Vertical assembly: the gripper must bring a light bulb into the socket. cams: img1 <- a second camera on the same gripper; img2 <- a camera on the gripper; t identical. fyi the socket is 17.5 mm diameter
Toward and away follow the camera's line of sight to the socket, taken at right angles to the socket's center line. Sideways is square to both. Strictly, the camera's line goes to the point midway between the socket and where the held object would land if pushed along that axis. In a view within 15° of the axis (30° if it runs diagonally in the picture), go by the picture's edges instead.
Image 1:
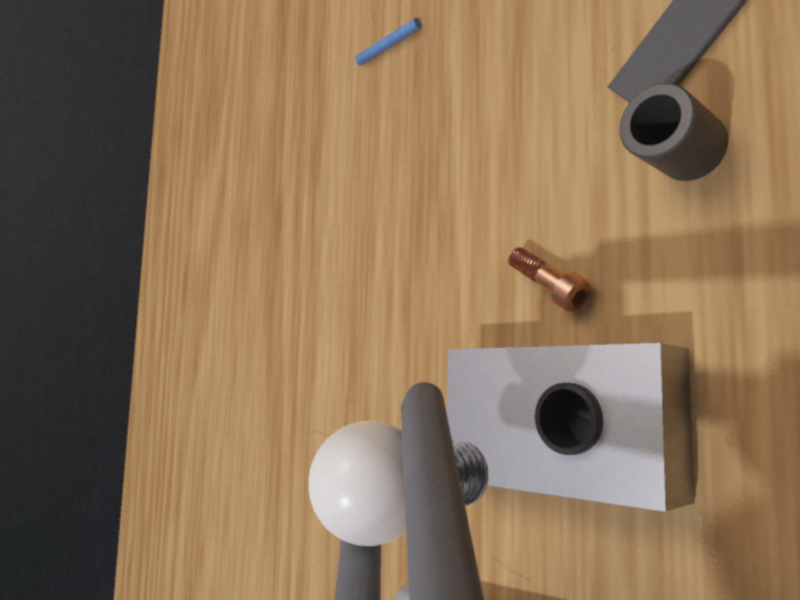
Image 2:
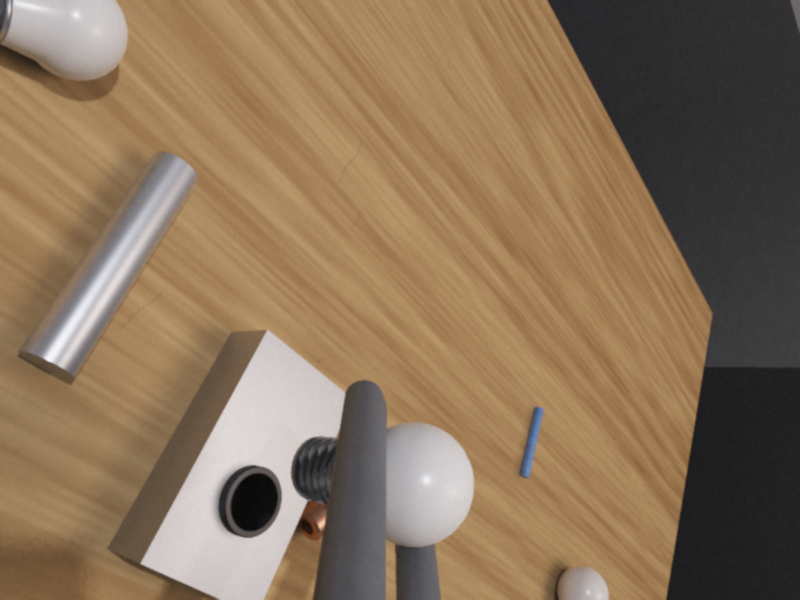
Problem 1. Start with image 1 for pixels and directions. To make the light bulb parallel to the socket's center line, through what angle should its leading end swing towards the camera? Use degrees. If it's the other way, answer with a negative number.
-0.6
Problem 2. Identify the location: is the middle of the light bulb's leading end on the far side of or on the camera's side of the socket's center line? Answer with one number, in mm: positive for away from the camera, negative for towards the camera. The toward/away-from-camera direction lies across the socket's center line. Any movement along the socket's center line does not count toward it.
10.8
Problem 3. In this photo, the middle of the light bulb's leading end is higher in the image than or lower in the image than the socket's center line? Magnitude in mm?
12.8 mm lower
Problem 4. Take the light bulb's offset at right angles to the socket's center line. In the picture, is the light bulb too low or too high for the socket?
It's too low in the picture.
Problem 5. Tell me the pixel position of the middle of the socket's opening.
(564, 418)
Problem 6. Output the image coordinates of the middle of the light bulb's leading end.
(465, 472)
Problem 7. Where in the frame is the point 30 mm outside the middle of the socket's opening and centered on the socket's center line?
(506, 420)
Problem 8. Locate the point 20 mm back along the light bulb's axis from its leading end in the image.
(413, 477)
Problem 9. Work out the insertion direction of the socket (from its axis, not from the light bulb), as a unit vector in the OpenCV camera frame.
[0.70, 0.12, 0.71]
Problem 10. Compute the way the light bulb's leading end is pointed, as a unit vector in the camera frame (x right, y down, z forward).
[0.70, 0.13, 0.70]
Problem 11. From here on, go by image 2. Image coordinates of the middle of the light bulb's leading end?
(313, 467)
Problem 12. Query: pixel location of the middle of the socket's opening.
(254, 501)
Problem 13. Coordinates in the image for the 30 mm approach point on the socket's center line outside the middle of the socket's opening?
(318, 517)
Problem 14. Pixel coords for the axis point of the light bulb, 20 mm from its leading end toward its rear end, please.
(367, 476)
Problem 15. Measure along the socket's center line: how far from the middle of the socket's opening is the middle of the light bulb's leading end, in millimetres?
36.2 mm
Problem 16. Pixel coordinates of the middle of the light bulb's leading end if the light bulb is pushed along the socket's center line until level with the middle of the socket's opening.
(236, 454)
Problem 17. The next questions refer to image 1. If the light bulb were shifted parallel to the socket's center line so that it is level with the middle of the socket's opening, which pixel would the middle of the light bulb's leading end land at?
(538, 464)
